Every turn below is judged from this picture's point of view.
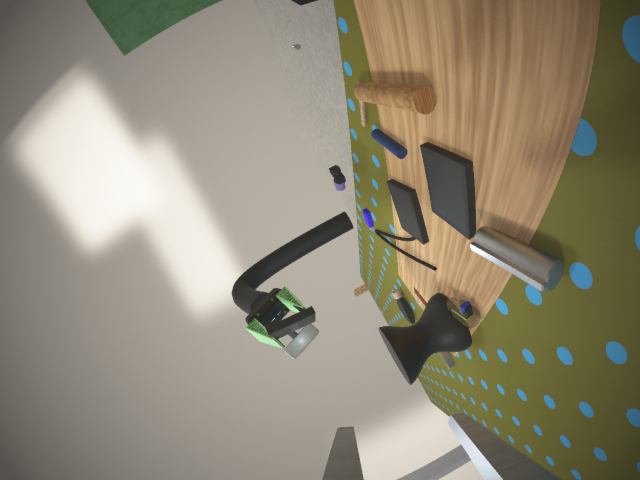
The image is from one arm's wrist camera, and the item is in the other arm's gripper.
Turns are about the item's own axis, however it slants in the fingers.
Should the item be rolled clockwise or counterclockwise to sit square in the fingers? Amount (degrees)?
Counterclockwise, 23°
